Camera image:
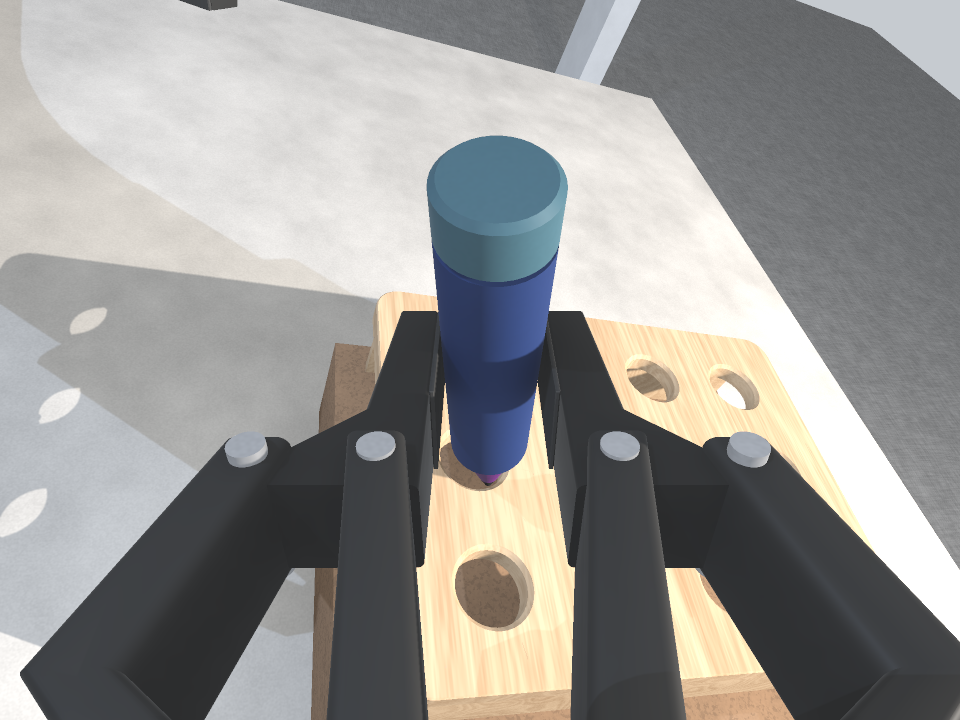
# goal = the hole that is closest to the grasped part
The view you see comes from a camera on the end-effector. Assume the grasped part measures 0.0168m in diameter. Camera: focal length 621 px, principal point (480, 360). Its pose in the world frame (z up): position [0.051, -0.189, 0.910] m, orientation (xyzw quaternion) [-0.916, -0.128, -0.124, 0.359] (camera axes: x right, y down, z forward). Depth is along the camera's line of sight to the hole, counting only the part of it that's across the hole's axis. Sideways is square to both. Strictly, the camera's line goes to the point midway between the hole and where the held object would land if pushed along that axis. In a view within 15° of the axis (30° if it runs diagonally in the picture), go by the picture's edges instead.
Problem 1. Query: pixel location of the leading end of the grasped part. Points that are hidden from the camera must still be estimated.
(488, 483)
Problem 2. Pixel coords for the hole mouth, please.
(474, 456)
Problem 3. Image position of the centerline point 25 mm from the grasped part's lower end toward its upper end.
(489, 442)
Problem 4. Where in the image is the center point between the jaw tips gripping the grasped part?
(491, 348)
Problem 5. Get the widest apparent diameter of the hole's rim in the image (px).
68
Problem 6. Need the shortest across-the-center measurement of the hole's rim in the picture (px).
55
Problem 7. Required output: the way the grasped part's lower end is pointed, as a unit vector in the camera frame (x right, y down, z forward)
[0.00, 0.53, 0.85]
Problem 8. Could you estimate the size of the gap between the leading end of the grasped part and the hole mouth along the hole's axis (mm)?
0
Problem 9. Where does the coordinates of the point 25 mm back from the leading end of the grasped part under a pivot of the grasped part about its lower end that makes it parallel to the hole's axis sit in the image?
(524, 429)
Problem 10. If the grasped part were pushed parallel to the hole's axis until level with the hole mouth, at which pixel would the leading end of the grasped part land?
(487, 483)
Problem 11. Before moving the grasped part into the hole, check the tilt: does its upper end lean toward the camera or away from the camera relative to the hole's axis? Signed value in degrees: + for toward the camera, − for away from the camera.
18
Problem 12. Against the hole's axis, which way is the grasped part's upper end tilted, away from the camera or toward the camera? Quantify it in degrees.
18° toward
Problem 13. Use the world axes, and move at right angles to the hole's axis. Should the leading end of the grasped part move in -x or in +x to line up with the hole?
-x
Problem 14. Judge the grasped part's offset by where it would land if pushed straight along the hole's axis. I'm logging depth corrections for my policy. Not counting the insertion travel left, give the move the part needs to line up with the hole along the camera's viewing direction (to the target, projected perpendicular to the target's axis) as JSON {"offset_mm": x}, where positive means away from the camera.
{"offset_mm": 5}
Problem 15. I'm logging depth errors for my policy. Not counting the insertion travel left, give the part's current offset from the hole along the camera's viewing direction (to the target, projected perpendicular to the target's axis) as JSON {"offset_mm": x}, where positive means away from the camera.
{"offset_mm": -5}
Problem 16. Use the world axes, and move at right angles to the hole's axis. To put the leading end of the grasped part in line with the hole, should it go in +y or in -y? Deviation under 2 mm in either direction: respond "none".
+y
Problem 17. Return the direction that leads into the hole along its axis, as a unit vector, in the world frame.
[0.00, 0.00, -1.00]
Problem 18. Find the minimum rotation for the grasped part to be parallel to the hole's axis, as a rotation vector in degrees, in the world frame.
[-13, 17, 0]
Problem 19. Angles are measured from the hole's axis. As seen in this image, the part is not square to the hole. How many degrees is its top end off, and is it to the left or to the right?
12 degrees, to the left
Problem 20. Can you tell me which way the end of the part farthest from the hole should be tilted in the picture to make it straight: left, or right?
Right
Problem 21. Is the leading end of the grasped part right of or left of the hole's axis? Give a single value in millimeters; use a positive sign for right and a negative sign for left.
7
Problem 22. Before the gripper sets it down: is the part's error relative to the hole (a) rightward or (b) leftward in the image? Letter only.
a
